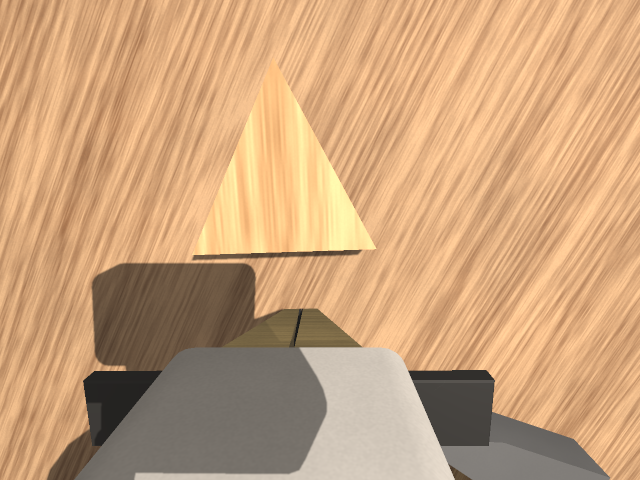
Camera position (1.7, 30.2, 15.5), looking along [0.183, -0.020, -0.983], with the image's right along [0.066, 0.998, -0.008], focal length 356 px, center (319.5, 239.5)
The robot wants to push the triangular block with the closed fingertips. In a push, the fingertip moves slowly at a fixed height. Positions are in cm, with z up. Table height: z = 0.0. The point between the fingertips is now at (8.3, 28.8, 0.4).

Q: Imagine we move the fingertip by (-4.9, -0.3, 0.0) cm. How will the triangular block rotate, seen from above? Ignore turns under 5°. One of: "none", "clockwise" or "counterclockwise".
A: none
